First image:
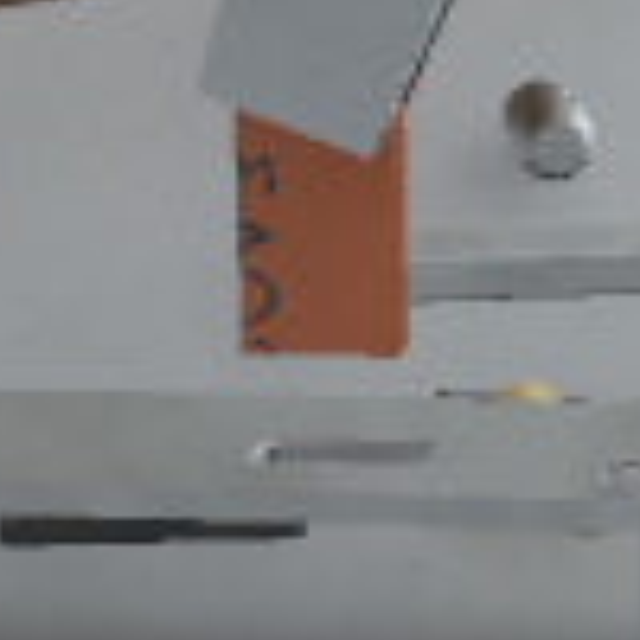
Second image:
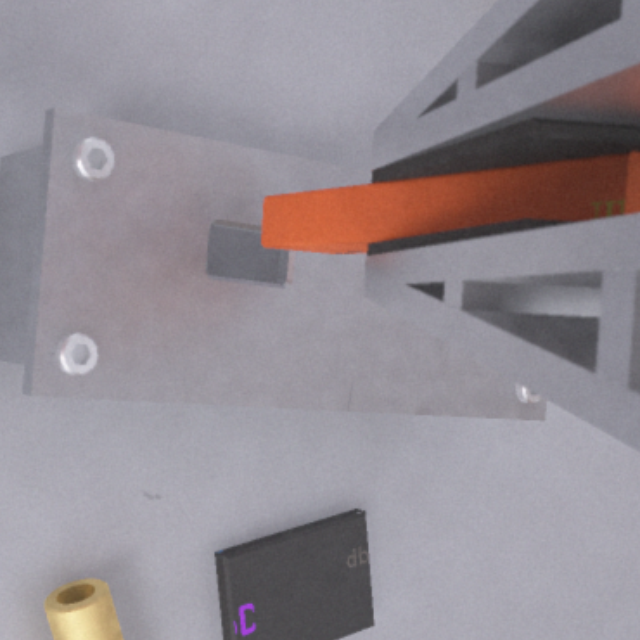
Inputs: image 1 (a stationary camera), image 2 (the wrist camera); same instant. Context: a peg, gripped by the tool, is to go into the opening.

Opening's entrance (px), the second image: (252, 254)
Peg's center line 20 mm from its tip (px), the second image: (421, 216)
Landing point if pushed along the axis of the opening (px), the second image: (257, 229)
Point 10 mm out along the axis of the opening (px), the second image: (300, 252)
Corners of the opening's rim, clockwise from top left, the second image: (213, 223), (293, 235), (289, 284), (208, 274)
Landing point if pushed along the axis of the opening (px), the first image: (328, 460)
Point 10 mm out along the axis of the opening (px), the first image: (339, 335)
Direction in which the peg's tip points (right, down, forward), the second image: [-0.49, -0.06, 0.87]
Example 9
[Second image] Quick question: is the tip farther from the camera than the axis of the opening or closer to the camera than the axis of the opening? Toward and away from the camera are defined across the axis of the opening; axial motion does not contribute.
Farther
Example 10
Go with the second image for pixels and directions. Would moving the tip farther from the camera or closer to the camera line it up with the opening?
Closer
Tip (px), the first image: (325, 348)
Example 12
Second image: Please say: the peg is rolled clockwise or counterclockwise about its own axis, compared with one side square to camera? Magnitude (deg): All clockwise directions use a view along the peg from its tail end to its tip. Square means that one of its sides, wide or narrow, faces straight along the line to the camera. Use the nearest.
8° clockwise
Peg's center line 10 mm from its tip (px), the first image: (322, 229)
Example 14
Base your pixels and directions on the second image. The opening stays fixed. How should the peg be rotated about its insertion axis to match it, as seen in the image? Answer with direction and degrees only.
clockwise 2 degrees
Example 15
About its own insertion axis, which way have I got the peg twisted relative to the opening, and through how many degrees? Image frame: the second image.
Counterclockwise, through 2 degrees.
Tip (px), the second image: (303, 225)
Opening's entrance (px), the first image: (342, 450)
